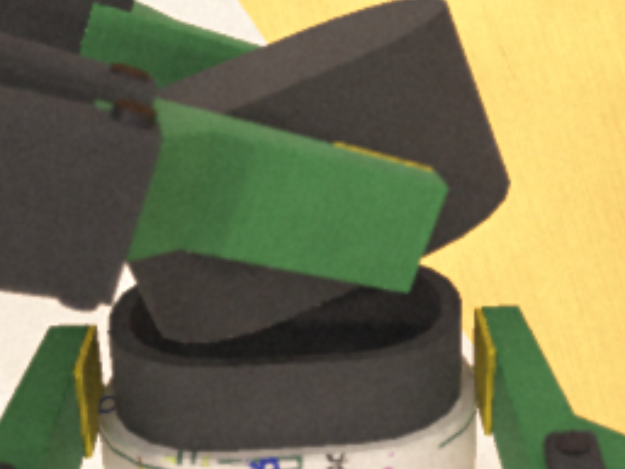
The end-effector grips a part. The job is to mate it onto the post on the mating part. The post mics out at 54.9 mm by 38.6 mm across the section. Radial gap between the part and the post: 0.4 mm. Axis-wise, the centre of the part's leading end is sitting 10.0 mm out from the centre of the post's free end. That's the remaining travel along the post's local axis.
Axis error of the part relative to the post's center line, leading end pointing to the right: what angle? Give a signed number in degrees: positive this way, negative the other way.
+20

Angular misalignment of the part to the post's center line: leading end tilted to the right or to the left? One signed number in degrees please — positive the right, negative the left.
+20
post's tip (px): (288, 304)
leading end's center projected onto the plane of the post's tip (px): (334, 303)
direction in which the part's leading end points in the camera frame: [0.34, 0.89, 0.30]
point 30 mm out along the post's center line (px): (281, 121)
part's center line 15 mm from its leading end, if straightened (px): (330, 152)
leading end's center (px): (333, 244)

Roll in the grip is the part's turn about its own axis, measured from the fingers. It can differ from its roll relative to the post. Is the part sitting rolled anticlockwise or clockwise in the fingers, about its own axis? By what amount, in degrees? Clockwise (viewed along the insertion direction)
1 deg anticlockwise

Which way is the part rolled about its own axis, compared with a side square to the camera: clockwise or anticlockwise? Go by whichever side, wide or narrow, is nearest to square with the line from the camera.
anticlockwise
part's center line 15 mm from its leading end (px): (297, 157)

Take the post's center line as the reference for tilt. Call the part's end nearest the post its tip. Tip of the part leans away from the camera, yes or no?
No

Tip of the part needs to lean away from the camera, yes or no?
Yes
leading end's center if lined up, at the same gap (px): (285, 245)
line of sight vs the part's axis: 71 deg

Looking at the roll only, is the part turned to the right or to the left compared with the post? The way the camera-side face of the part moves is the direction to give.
right

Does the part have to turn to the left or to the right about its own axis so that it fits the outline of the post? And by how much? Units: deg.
10 deg left
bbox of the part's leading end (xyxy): [156, 162, 511, 343]
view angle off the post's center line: 65 deg
